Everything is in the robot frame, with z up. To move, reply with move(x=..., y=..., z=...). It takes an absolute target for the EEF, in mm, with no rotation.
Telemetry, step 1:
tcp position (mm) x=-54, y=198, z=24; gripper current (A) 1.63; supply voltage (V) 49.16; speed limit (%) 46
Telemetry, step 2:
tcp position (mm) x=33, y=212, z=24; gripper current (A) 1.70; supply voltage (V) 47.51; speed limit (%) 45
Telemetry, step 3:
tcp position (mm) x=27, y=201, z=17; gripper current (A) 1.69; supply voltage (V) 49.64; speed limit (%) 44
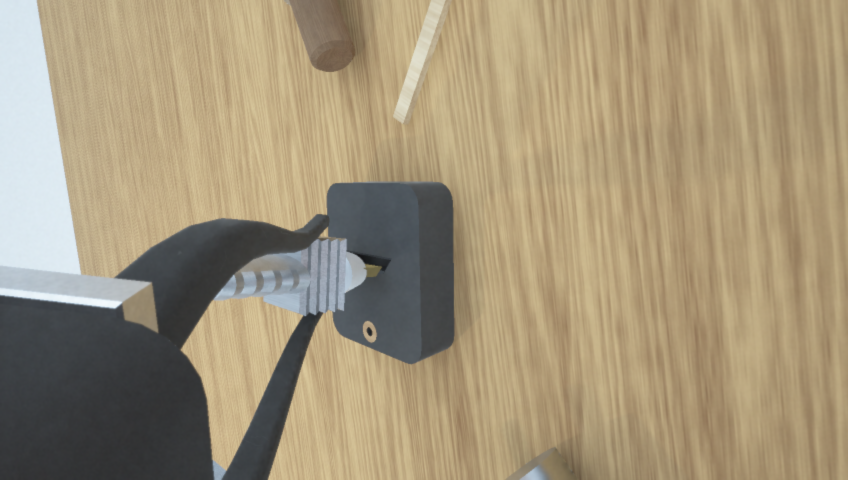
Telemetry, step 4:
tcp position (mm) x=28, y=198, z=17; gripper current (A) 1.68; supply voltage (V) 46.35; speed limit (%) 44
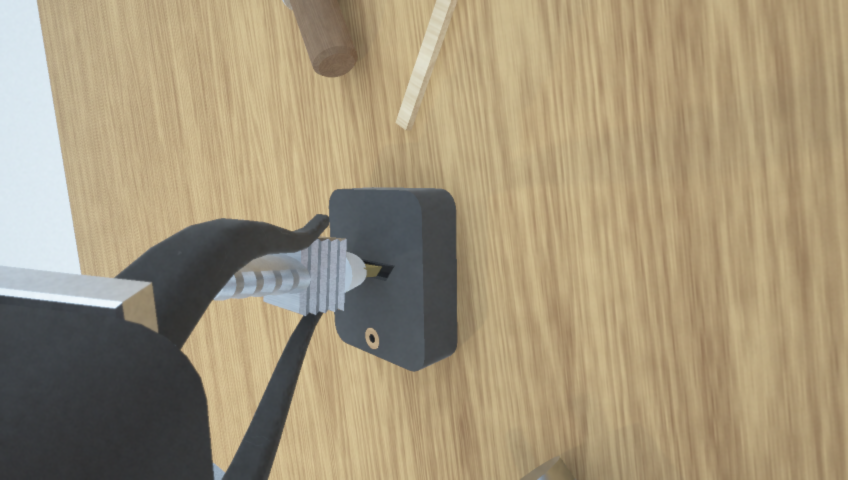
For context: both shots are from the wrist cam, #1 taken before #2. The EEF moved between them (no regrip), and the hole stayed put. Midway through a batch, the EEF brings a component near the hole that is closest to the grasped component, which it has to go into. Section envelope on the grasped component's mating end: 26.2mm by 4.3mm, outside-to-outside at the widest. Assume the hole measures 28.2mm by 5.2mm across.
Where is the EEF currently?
x=28, y=198, z=17
